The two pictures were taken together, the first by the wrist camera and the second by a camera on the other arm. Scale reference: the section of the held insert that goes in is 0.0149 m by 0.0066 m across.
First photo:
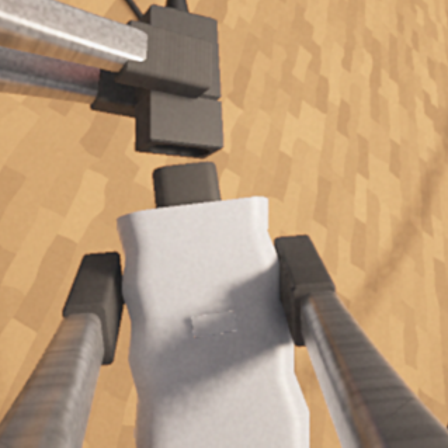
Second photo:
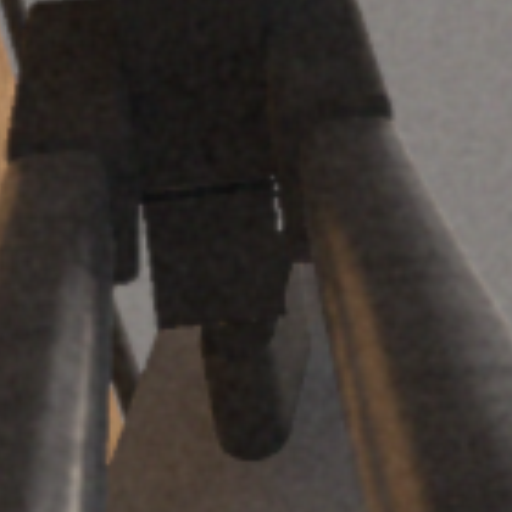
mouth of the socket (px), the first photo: (179, 150)
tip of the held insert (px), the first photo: (183, 167)
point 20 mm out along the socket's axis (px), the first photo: (181, 238)
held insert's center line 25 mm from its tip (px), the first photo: (199, 282)
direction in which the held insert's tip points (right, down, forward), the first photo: [-0.15, -0.91, 0.38]
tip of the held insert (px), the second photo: (249, 290)
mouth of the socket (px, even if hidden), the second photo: (215, 246)
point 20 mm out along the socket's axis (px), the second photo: (235, 438)
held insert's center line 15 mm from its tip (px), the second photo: (270, 418)
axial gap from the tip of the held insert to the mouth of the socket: 5 mm
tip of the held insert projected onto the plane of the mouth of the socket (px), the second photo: (244, 244)
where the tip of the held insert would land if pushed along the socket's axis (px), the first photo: (183, 147)
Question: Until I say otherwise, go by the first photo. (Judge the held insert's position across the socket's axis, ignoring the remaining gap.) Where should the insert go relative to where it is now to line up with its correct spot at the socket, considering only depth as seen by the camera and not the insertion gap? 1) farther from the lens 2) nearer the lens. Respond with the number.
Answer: 1
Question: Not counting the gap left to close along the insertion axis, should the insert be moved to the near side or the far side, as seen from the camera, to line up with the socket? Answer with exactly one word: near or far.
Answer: far
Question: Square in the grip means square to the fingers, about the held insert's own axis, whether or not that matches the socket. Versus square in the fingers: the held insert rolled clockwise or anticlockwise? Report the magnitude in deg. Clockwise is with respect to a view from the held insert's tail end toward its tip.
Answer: 9 degrees clockwise
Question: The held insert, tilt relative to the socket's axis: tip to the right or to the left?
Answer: left
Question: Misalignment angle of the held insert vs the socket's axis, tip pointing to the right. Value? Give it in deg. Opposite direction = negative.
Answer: -6
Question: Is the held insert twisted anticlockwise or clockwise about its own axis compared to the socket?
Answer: anticlockwise
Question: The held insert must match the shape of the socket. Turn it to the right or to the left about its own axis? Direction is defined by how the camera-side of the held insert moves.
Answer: right
